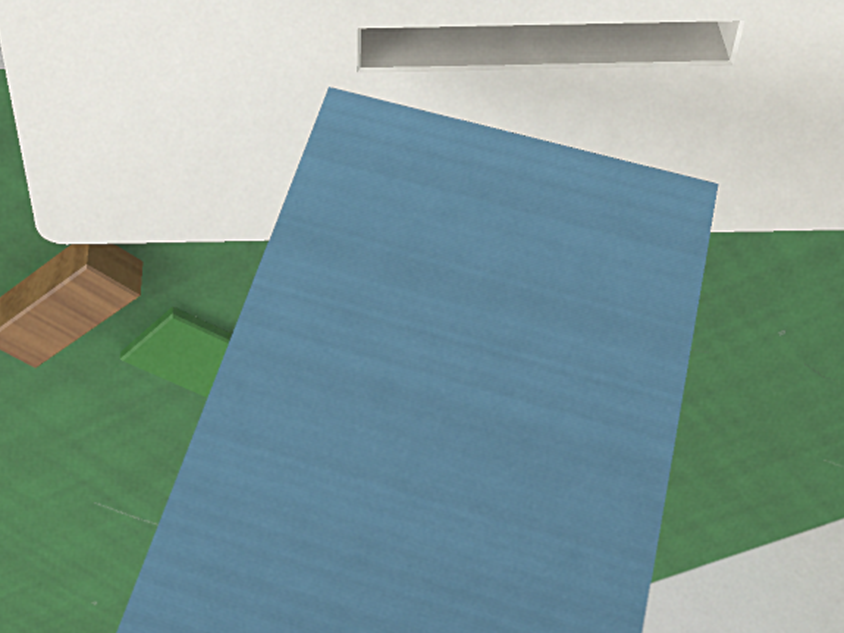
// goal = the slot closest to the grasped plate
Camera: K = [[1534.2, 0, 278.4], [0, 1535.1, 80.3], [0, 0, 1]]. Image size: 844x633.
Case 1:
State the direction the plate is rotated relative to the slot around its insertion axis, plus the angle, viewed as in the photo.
clockwise, 3°

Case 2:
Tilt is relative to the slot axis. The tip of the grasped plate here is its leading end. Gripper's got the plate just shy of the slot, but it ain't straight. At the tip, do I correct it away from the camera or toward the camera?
Away

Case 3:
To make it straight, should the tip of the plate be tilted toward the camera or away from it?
The tip should be tilted 2° away from the camera.

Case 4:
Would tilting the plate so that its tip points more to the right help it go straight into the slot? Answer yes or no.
no

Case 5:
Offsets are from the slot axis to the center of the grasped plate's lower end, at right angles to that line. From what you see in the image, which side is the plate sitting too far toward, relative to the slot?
The left

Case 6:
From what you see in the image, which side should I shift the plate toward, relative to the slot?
The right
